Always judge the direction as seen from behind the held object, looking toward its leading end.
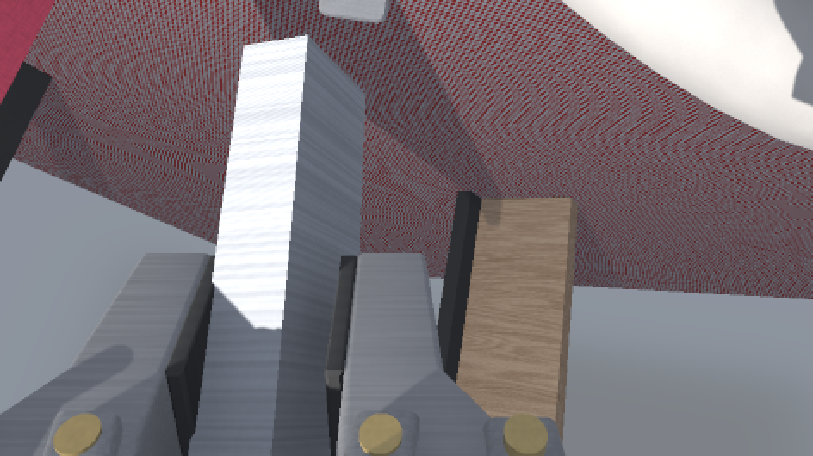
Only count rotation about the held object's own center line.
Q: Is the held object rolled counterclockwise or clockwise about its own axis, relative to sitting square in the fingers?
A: Counterclockwise
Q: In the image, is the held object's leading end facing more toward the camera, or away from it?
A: Away
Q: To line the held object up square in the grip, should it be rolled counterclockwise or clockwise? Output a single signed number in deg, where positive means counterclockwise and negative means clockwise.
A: -18
